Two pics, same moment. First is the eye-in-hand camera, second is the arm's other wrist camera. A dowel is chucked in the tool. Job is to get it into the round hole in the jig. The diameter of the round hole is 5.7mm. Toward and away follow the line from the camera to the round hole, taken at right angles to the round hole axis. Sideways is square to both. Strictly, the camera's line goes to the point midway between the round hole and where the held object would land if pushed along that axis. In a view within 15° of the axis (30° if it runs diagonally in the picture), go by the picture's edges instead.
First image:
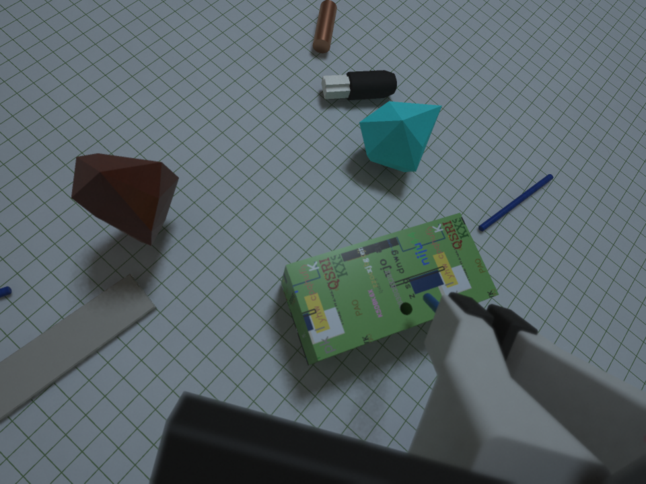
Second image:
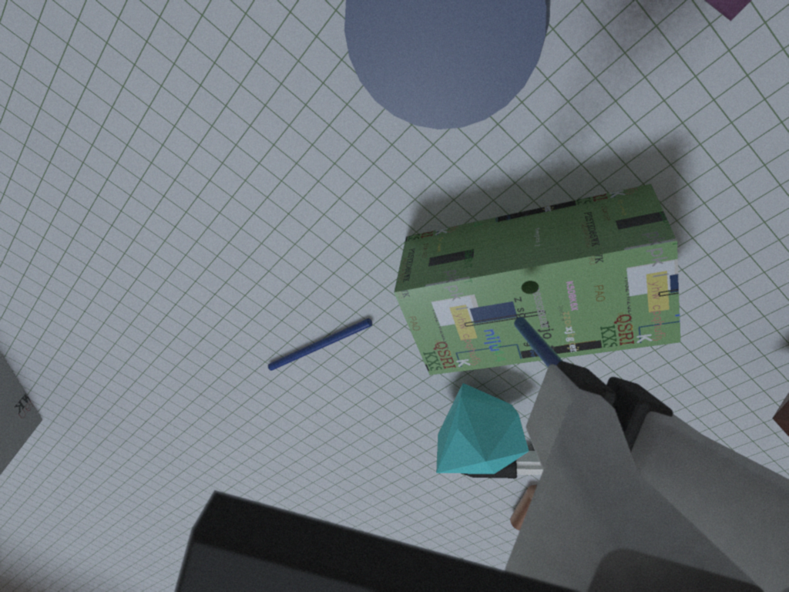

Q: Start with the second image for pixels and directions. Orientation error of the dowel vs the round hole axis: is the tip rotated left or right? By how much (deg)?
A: 14.7° left
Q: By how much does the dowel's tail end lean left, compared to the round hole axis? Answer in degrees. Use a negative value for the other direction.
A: -14.7
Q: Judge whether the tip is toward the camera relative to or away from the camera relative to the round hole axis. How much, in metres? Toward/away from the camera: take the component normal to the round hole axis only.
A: 0.0010 m away
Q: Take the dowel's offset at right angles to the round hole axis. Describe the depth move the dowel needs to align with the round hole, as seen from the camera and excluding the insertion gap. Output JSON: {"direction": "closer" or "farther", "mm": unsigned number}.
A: {"direction": "closer", "mm": 1.0}
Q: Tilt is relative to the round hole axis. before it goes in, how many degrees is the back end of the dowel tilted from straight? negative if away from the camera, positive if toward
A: +22.2°
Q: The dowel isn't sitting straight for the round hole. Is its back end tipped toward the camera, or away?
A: Toward
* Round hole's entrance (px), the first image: [406, 308]
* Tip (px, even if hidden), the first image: [427, 297]
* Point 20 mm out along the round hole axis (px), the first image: [423, 299]
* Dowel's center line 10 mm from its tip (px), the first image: [433, 303]
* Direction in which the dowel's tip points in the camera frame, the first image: [0.03, -0.09, 1.00]
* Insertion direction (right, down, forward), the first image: [-0.15, 0.33, 0.93]
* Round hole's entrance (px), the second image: [530, 287]
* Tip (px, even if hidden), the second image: [520, 322]
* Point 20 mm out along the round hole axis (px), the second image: [533, 328]
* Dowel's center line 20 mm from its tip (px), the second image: [539, 345]
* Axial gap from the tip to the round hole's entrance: 0.0158 m
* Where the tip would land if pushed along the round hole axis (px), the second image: [518, 290]
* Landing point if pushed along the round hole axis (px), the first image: [413, 304]
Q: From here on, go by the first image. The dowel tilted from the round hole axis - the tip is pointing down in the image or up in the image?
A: Up
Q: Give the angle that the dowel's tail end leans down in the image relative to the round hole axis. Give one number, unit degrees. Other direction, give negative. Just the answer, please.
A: +16.5
